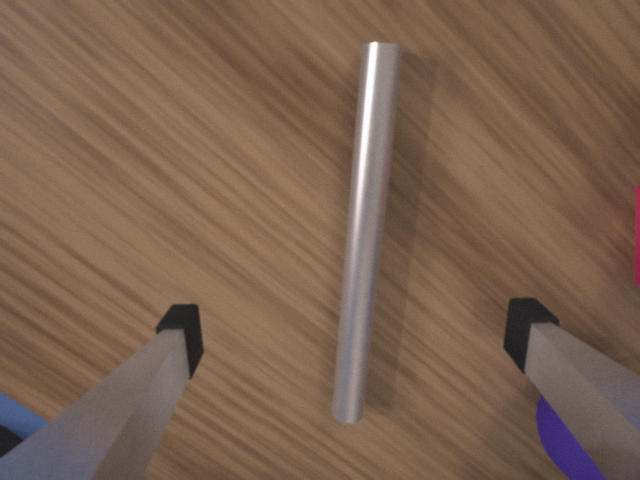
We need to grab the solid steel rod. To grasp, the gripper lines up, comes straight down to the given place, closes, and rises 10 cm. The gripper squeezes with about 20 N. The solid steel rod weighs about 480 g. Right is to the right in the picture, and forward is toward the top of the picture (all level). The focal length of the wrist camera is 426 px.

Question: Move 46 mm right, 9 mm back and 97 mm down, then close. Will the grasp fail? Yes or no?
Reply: No
